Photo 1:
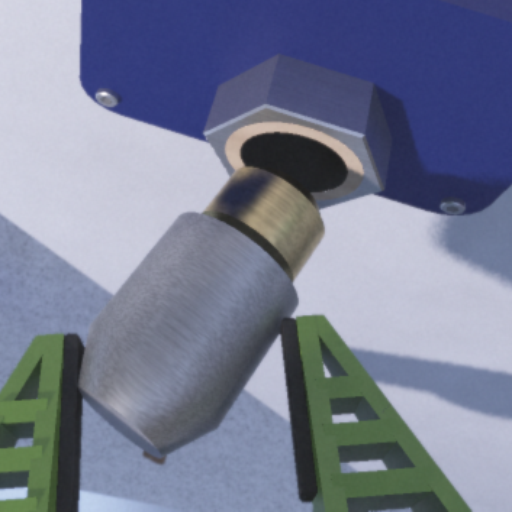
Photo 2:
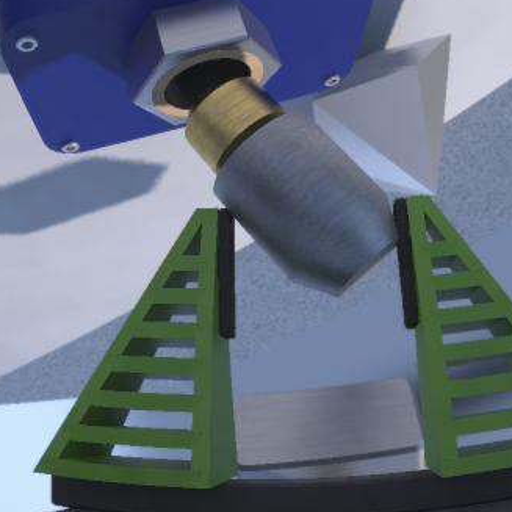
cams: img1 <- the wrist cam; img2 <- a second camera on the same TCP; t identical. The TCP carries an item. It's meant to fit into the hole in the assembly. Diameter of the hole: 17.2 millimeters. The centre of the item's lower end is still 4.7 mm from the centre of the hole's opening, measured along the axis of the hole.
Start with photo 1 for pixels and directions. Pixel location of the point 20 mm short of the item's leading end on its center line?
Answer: (211, 295)
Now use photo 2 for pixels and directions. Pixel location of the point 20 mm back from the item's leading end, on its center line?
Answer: (284, 180)
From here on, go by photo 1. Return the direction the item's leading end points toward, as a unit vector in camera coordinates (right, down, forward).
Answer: [0.57, -0.65, 0.50]
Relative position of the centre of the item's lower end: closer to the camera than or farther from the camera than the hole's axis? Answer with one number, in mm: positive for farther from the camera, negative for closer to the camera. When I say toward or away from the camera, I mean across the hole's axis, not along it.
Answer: 1.6
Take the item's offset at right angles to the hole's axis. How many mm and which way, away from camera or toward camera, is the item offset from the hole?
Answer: 1.6 mm away from the camera.
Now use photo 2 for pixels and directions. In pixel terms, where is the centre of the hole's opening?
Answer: (208, 85)
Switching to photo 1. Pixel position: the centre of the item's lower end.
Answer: (286, 194)
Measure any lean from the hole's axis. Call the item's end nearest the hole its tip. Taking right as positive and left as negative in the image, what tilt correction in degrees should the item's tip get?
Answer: -20°
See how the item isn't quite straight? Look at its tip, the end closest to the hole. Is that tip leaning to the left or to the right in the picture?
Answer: Right
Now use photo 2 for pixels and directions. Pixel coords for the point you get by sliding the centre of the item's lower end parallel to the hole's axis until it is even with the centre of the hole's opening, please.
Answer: (206, 80)
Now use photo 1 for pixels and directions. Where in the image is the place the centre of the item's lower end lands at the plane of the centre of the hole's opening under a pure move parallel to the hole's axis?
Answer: (292, 168)
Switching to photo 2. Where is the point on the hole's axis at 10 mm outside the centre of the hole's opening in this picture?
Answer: (223, 130)
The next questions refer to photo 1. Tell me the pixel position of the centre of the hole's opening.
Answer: (293, 163)
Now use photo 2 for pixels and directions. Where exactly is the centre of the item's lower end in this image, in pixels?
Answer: (214, 101)
